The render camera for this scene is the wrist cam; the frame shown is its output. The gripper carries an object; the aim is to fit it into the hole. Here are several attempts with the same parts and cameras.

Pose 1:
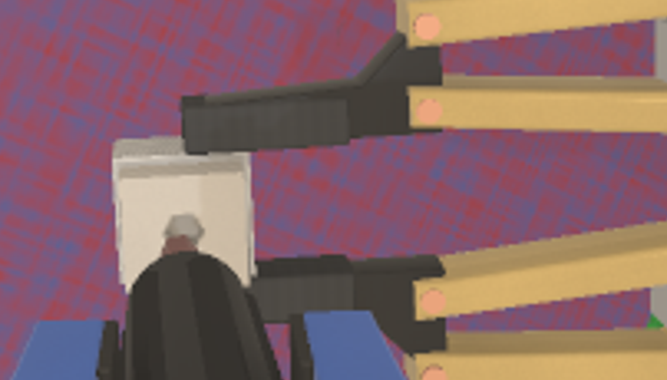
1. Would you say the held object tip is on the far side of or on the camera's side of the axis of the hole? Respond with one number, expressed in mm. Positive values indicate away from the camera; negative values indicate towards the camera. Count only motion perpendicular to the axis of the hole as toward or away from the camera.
-1
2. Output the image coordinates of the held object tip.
(178, 251)
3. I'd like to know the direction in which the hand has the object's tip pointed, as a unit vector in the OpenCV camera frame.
[-0.06, -0.14, 0.99]

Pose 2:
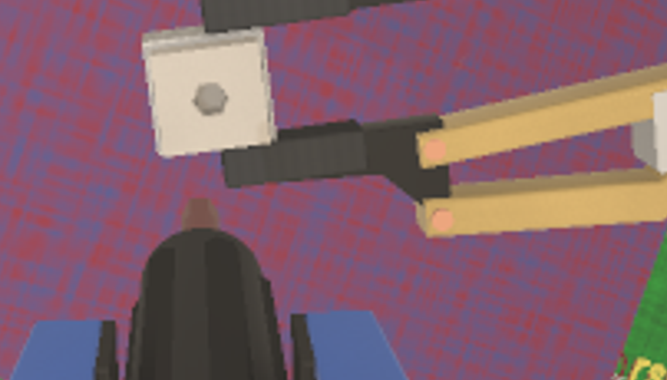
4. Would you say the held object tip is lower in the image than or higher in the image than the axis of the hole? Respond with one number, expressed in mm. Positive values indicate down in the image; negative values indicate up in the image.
9
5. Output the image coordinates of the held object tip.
(199, 213)
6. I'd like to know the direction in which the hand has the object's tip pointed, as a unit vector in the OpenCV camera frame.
[-0.02, -0.22, 0.98]
